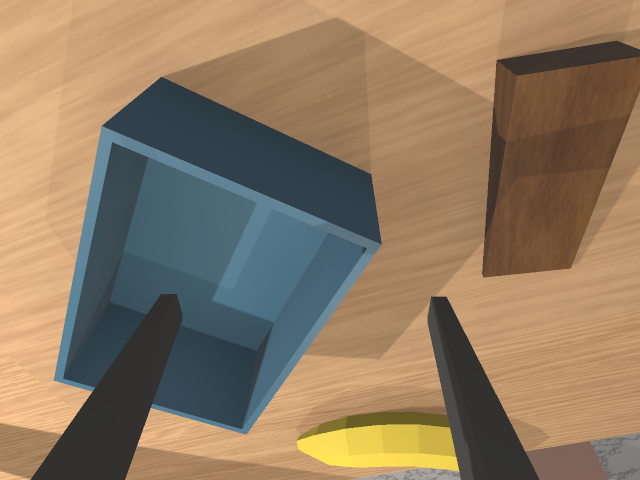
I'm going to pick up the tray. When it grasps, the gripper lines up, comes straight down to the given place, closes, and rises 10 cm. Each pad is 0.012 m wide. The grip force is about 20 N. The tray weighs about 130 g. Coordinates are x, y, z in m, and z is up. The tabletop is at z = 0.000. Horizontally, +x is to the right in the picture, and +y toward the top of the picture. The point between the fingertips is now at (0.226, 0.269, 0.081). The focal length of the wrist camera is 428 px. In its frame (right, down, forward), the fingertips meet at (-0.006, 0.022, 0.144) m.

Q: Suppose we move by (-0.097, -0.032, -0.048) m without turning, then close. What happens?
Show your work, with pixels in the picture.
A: Open fingertips: (20, 278) and (194, 280)
Their height above the table: 0.033 m
Way in: clear.
The fingers overlap it by 0.024 m from their tips.
Width at the pads: 0.011 m
Once gripped, the pads press on it head-on.
Weight: about 130 g
Center of mass: (212, 270), 0.053 m horizontally from the middle of where it's gripped
The pads can hold that.
Answer: It's held firmly, and lifts cleanly.
